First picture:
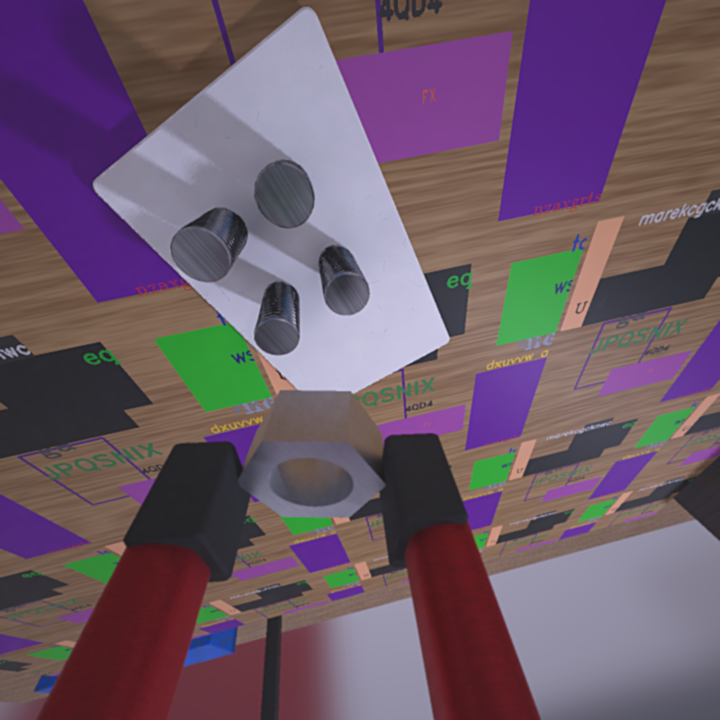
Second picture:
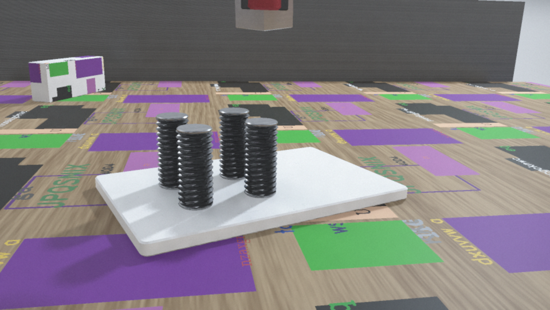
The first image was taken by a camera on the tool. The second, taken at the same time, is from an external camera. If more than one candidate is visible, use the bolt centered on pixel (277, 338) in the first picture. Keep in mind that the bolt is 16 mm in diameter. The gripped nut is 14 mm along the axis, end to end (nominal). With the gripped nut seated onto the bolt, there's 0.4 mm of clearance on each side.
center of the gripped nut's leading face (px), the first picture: (319,430)
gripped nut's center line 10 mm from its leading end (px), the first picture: (313,468)
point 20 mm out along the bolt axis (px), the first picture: (272,373)
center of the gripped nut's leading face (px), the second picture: (264,24)
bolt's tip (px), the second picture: (261,120)
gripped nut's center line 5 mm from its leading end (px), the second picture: (264,13)
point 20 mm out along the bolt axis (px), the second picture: (262,77)
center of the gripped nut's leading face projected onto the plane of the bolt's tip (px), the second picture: (262,115)
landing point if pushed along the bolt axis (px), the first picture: (312,336)
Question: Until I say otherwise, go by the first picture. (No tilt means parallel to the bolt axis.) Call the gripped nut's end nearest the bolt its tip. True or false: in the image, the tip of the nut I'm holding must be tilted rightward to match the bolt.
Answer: False
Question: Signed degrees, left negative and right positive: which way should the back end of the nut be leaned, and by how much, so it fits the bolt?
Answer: +10.4°
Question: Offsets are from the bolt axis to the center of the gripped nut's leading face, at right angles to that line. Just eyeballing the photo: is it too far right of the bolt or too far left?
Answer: It's too far right.
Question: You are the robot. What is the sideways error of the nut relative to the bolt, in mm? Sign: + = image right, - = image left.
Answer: +12 mm
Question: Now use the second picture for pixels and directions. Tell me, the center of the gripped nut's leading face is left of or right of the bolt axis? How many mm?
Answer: right, 1 mm
